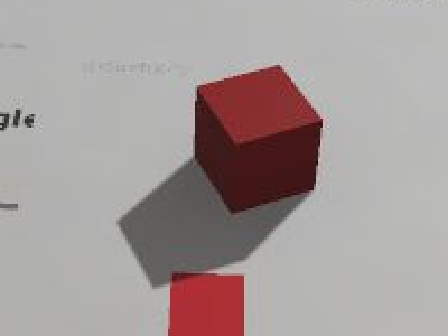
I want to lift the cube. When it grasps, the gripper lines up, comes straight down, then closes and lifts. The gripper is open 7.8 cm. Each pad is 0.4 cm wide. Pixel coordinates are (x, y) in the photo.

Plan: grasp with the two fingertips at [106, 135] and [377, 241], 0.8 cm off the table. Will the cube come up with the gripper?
No
